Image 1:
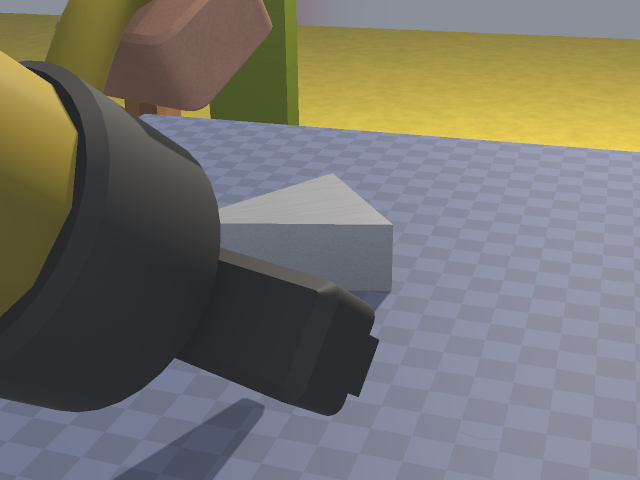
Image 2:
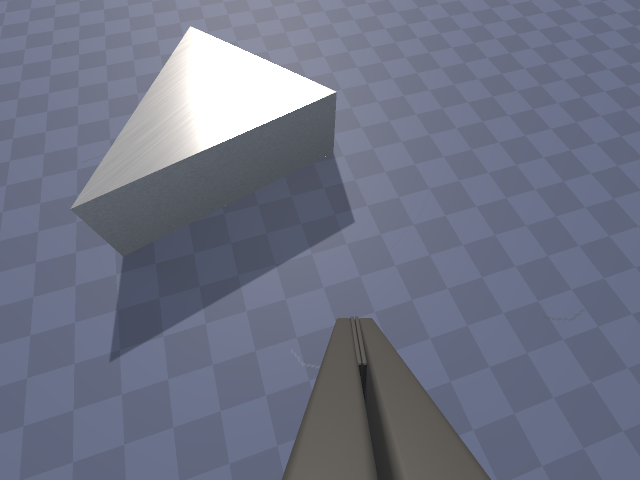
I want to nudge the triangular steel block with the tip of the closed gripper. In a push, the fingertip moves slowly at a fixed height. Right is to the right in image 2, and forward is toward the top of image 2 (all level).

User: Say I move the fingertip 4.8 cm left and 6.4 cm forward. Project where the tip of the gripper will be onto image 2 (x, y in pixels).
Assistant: (208, 151)

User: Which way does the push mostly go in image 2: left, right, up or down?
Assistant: up

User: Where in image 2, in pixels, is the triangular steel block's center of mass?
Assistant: (218, 131)

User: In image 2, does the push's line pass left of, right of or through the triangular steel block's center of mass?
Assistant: Left of it

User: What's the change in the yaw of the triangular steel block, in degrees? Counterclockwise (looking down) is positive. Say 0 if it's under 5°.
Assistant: -18
